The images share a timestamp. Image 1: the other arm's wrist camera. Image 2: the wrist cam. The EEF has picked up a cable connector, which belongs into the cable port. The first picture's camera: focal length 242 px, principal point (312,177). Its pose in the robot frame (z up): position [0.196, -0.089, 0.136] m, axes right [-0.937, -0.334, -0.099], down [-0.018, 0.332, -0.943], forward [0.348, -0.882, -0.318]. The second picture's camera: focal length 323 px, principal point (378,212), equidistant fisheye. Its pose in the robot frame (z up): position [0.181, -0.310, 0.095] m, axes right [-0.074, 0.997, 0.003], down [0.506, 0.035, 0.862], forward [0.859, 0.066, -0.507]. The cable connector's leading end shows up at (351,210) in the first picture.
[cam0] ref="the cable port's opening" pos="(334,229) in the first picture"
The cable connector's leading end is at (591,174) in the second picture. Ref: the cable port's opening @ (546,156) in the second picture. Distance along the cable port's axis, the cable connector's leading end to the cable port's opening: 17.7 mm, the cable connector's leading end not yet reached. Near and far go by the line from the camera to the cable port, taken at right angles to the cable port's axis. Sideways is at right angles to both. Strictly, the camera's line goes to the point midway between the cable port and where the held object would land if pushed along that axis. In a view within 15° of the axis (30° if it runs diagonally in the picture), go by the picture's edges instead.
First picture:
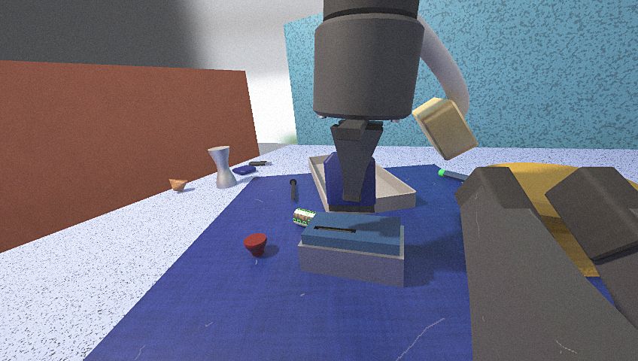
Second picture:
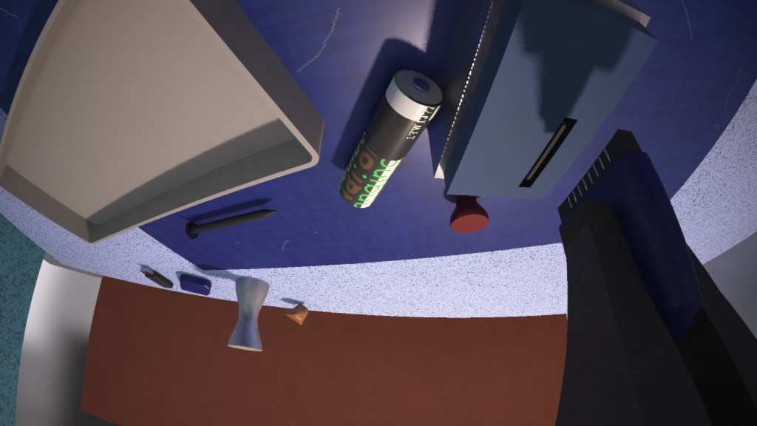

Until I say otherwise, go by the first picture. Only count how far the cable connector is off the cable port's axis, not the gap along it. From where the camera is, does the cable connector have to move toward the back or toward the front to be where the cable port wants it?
back

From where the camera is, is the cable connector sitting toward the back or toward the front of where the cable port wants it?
front

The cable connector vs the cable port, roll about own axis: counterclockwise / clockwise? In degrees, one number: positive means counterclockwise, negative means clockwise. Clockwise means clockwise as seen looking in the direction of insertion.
4

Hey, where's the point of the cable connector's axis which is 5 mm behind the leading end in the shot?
(351,204)

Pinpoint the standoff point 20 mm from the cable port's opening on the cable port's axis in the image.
(332,206)

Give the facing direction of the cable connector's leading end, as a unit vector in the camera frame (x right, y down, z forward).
[0.10, 0.94, 0.31]

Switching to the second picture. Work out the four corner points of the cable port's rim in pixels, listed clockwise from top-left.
(564,117), (578,119), (530,187), (518,186)

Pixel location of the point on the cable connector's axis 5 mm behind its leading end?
(597,190)

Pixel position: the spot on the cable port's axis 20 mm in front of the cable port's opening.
(564,211)

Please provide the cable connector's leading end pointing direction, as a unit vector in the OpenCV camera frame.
[0.00, -0.86, 0.51]

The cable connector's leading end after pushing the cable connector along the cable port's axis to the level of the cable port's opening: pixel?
(568,124)

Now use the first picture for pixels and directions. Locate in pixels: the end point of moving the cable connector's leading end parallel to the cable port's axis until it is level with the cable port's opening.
(352,231)

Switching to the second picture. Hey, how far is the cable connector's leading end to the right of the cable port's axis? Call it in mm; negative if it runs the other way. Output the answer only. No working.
10.7

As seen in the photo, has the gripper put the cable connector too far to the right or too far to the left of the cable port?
It has put it too far to the right.
